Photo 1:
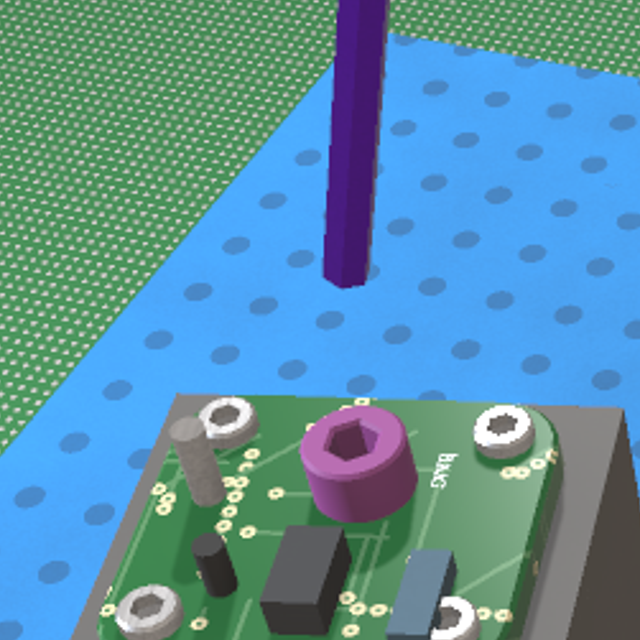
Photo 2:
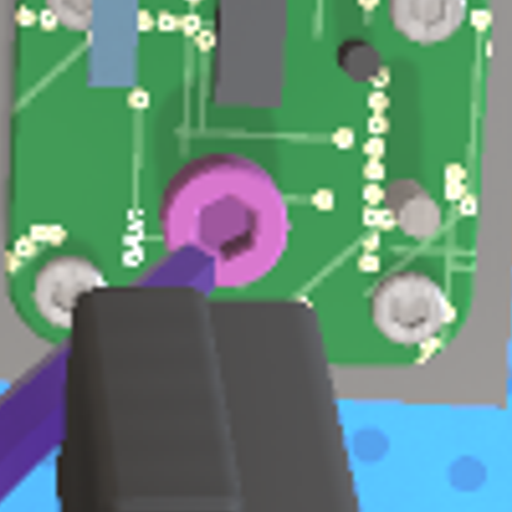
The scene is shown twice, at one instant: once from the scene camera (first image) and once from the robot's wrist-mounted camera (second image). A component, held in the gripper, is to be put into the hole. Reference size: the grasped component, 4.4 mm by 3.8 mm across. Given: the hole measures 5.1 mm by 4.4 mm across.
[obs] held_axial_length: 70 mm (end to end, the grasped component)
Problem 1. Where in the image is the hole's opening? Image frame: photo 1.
[352, 439]

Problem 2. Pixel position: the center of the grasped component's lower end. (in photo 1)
[345, 275]

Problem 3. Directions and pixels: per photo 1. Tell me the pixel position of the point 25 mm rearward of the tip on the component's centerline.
[360, 53]

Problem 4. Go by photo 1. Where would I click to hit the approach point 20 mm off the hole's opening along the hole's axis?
[307, 280]

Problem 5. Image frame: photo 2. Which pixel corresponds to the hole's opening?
[225, 226]

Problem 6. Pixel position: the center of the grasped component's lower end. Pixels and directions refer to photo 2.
[190, 270]

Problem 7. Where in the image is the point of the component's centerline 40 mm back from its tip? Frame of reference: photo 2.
[47, 402]

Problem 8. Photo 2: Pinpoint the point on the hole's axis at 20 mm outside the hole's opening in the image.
[243, 278]

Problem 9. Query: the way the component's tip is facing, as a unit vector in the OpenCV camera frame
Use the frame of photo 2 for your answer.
[0.35, -0.12, 0.93]

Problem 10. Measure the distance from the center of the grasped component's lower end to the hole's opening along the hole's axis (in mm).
21 mm

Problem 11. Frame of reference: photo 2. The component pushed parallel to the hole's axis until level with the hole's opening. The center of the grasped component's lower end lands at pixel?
[176, 216]

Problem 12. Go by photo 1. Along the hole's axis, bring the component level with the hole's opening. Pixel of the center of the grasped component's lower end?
[392, 446]

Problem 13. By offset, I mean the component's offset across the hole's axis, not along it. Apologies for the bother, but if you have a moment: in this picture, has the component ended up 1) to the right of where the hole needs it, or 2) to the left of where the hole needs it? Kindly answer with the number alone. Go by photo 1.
1

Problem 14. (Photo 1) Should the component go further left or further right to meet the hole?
left

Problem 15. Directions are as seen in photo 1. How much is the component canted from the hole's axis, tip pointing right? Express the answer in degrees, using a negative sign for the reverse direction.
-13.3

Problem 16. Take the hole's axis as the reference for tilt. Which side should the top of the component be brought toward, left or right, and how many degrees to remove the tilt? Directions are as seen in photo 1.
Left, 13.3°

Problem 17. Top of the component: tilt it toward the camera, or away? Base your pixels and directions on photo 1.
Away

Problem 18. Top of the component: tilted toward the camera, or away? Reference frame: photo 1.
Toward

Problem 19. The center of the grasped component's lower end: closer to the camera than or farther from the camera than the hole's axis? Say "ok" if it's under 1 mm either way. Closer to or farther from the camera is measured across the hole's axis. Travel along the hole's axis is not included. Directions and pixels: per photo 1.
Closer

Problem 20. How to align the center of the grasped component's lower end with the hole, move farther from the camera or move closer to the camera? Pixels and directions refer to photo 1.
Farther
